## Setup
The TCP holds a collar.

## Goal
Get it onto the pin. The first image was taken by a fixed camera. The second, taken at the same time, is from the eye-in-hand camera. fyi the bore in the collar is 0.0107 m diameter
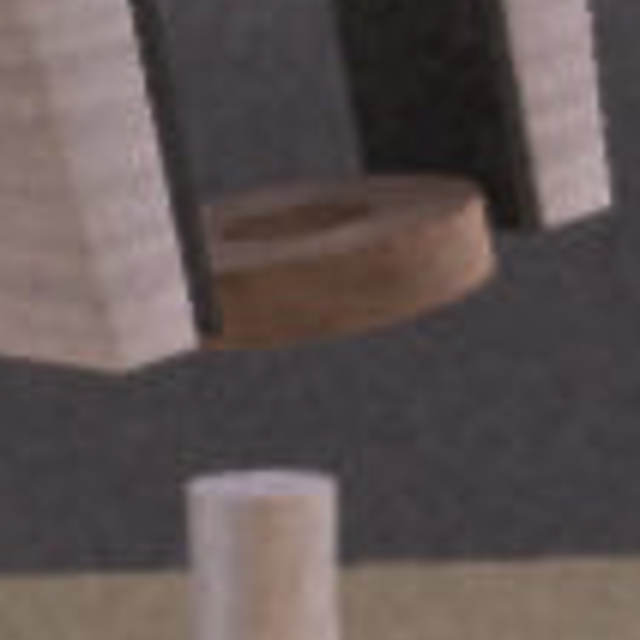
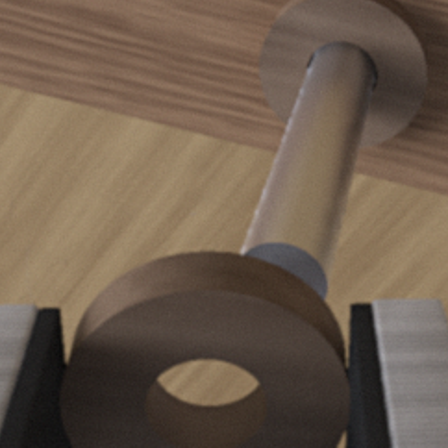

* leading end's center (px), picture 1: (311, 298)
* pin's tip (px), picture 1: (261, 484)
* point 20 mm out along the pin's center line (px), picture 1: (257, 201)
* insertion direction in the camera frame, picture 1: [-0.02, 0.99, 0.14]
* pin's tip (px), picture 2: (280, 282)
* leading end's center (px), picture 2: (209, 361)
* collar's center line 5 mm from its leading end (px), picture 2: (206, 401)
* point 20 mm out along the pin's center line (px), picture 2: (238, 423)
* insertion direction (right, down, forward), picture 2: [0.14, -0.36, 0.92]
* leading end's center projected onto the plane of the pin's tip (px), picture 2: (239, 279)
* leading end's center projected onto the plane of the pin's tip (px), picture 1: (313, 477)

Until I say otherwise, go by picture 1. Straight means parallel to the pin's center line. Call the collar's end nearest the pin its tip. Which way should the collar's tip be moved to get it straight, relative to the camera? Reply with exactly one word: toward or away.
toward

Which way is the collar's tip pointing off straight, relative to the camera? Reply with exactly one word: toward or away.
away

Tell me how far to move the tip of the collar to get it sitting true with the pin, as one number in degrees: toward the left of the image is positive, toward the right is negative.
10°

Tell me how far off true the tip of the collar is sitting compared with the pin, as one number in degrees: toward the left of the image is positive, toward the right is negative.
-10°

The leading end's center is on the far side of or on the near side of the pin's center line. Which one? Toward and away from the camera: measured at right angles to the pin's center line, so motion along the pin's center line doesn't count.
far side

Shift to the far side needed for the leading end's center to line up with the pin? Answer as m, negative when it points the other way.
-0.0026
